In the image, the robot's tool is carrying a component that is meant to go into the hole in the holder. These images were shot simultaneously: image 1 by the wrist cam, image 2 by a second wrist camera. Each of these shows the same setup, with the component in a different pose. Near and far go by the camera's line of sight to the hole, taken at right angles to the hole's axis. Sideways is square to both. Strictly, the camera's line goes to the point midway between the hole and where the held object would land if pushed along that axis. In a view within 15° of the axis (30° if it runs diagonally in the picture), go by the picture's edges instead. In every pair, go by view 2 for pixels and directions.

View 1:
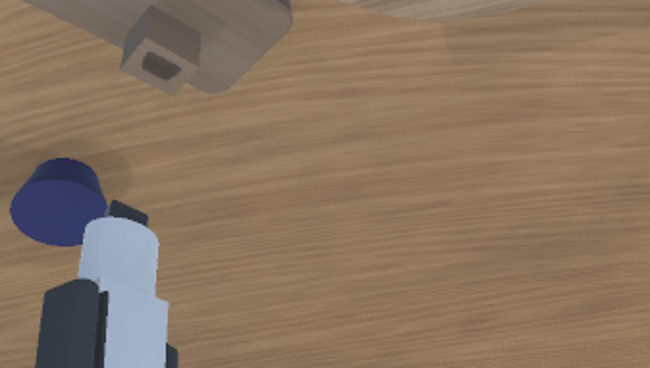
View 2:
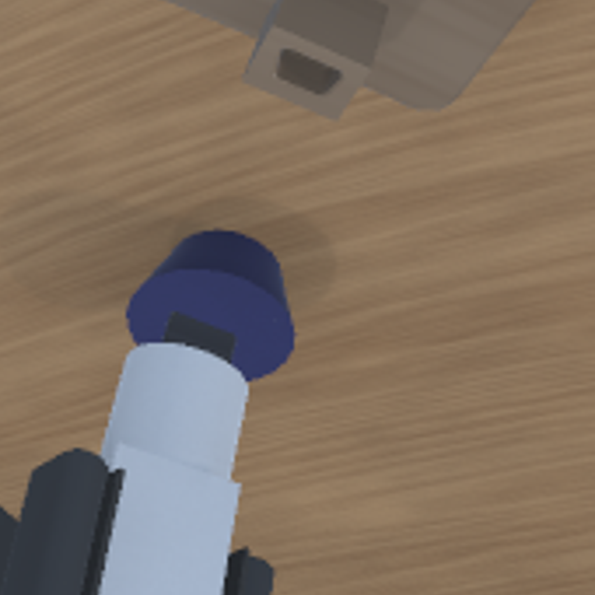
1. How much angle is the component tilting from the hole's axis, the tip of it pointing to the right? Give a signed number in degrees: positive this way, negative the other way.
0
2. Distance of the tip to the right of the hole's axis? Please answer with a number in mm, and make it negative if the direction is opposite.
-4
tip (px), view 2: (198, 331)
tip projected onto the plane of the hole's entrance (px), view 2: (277, 76)

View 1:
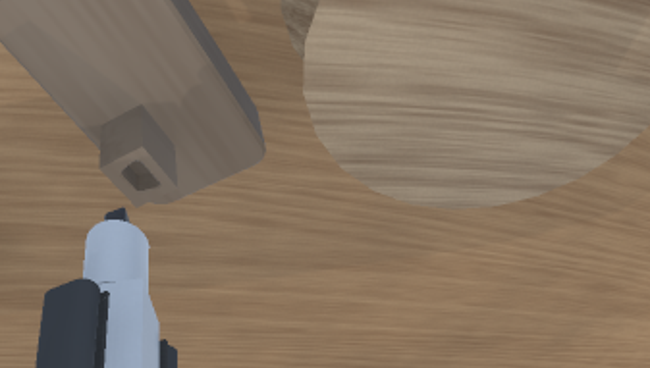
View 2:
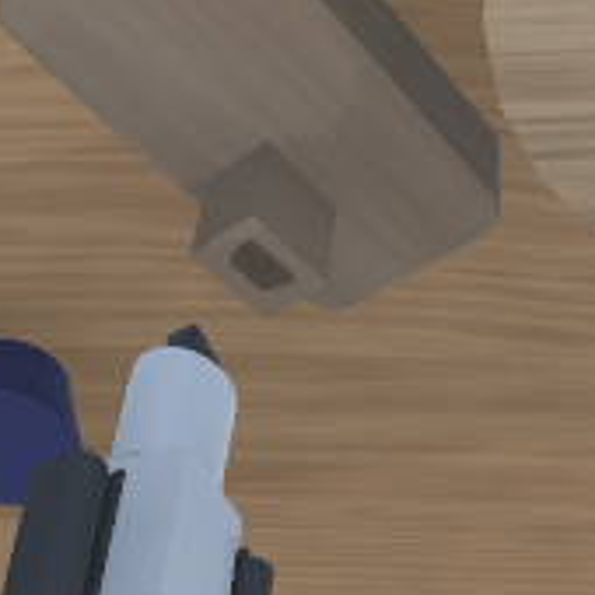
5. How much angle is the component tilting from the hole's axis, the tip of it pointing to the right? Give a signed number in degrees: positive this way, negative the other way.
3
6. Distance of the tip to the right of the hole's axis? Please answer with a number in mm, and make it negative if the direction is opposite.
-6
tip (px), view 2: (194, 349)
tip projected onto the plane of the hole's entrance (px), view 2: (217, 234)

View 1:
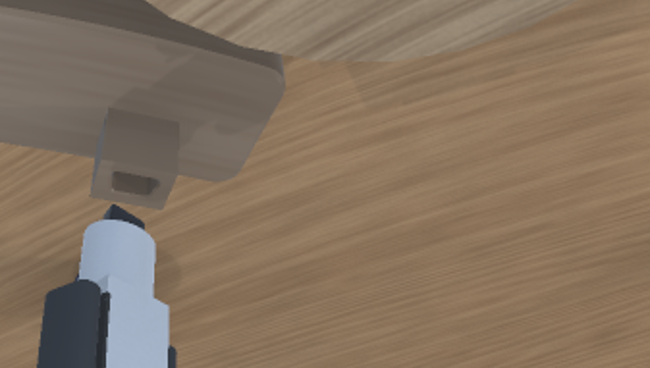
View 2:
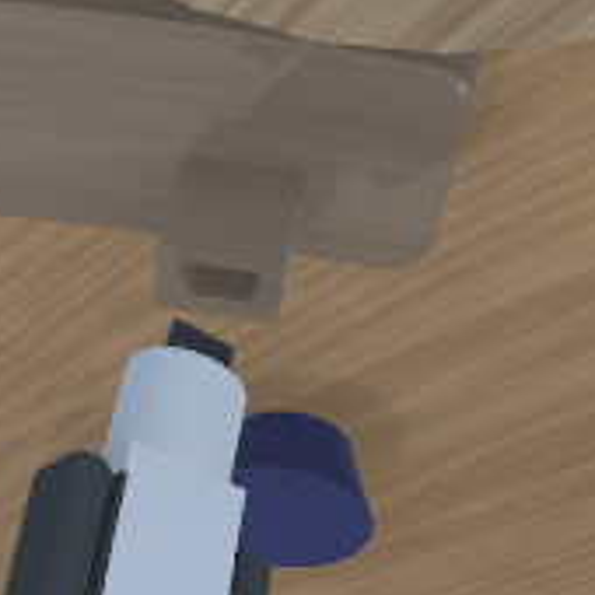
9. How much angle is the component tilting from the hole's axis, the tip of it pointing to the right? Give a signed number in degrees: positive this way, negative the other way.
1
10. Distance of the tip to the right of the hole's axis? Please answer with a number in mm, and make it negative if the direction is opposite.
-1
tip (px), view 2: (197, 341)
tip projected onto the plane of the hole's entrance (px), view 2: (208, 299)

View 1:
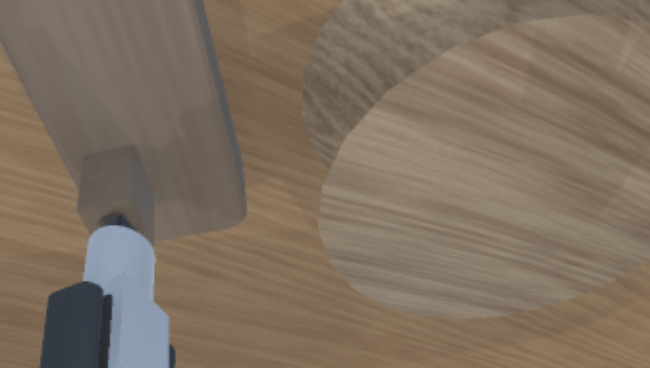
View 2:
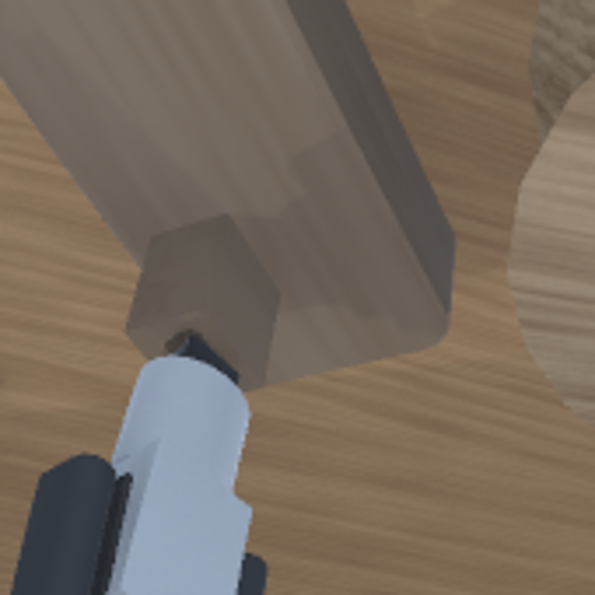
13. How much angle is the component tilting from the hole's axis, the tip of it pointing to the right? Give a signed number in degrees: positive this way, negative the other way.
4
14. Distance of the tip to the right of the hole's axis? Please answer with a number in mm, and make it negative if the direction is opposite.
1
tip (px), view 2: (205, 361)
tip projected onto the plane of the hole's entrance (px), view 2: (206, 357)

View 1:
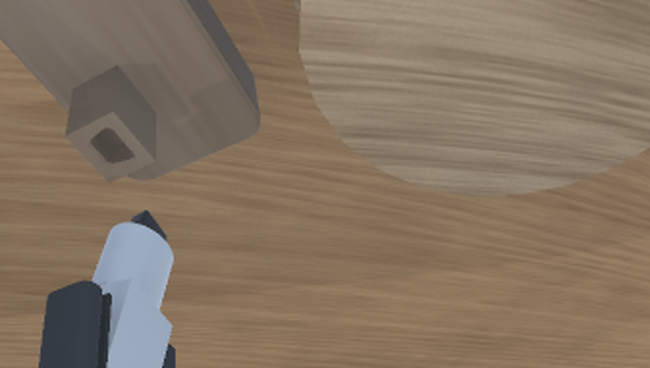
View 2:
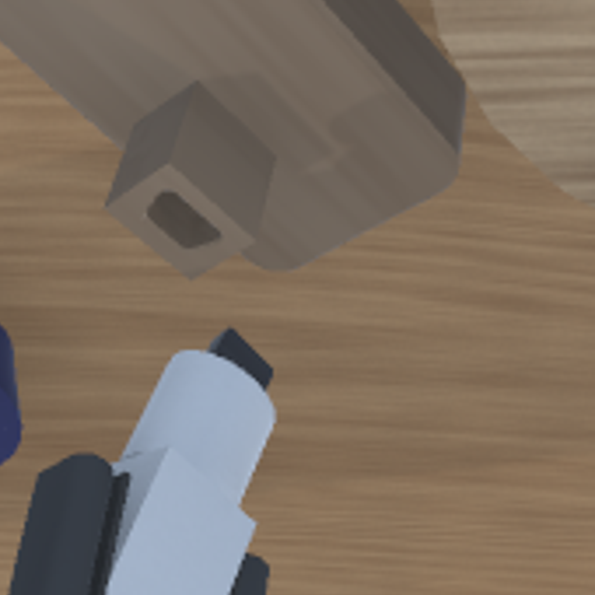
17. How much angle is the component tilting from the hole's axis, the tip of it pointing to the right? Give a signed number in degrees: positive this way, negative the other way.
13
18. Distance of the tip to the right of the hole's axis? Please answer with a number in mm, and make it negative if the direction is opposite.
11
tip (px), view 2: (241, 353)
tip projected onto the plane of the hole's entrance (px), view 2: (255, 281)

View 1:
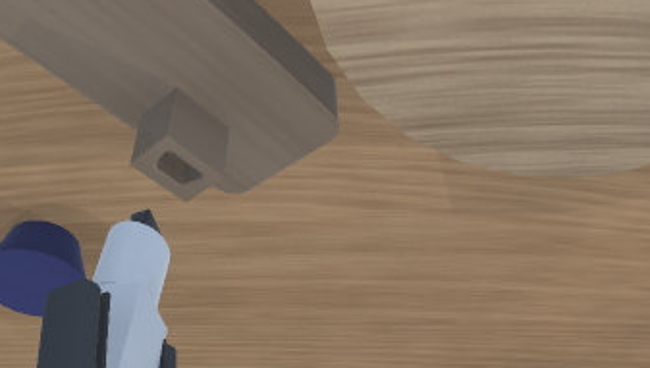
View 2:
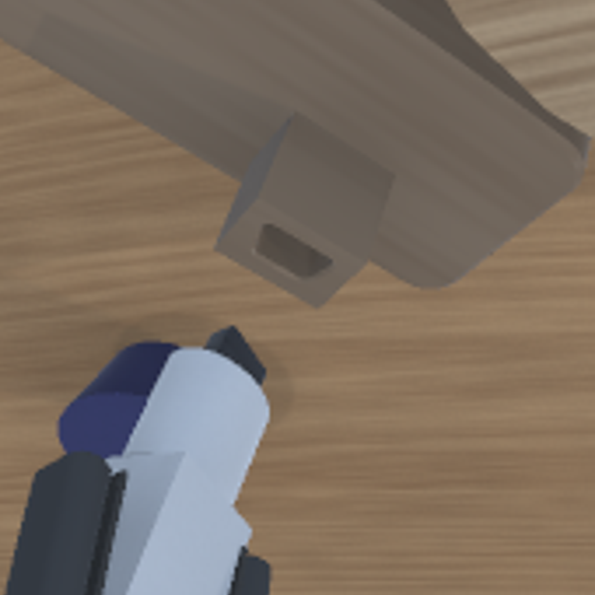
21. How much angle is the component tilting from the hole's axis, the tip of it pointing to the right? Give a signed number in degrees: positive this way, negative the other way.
6
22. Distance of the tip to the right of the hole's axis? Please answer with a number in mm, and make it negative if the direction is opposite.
-2
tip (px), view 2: (237, 350)
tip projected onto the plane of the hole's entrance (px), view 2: (259, 286)
